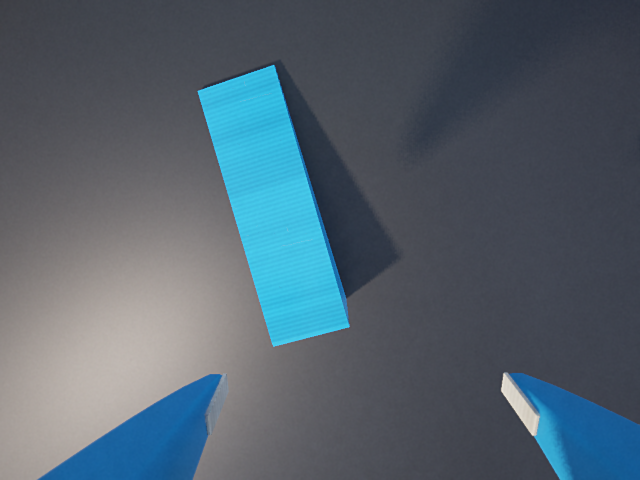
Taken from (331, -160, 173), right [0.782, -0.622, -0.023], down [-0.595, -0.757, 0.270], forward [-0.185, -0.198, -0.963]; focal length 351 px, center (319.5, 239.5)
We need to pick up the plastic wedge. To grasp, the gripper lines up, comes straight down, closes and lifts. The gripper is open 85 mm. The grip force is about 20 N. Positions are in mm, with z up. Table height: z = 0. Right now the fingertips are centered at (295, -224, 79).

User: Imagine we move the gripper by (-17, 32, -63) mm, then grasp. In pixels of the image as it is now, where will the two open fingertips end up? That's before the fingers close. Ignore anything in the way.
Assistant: (193, 269) and (371, 267)

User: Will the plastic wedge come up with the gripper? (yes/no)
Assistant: yes
